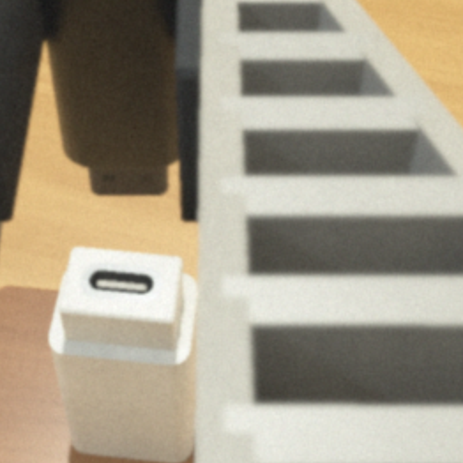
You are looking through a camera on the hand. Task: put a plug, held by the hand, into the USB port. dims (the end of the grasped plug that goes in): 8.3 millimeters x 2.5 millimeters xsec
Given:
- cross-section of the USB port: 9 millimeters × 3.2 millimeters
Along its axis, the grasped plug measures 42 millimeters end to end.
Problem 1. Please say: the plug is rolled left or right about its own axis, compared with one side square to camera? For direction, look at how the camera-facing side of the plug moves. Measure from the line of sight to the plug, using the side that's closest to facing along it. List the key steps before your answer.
Across its tip, its midline runs from (90, 187) to (168, 187)
Square to the camera, that would run from (90, 192) to (168, 183)
So it's rolled about 8° left
Answer: left
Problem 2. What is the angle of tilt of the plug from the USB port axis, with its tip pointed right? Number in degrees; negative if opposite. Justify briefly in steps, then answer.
Tip at (129, 187)
20 mm back along its center line: (118, 57)
If it were straight, that would be at (118, 57)
The difference has a component of 0.0 px right
At about 11.0 px/mm, that's 0.0 / 11.0 = 0.0 mm
Its upper end leans asin(0.0 / 20) = 0° that way
Answer: 0
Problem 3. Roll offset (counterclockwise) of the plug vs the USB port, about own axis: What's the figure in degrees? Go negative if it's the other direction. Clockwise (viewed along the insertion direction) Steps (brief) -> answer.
Across its tip, its midline runs from (90, 187) to (168, 187)
Matched to the USB port, that would run from (91, 184) to (168, 191)
So it's rolled about 6° counterclockwise
Answer: 6
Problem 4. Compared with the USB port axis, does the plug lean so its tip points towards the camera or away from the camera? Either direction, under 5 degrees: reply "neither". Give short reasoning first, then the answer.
If it were straight, the plug would be seen about 35° from end-on
It's seen about 35° from end-on
Its upper end leans 35 - 35 = 0°
Answer: neither
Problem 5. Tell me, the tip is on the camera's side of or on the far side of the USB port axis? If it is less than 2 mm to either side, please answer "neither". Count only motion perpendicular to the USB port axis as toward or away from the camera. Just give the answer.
camera's side
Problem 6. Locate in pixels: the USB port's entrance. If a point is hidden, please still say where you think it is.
(121, 282)
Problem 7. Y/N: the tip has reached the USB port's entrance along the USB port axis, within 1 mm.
no
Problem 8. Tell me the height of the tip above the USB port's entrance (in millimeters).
34.9
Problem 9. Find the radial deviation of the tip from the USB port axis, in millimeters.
10.0
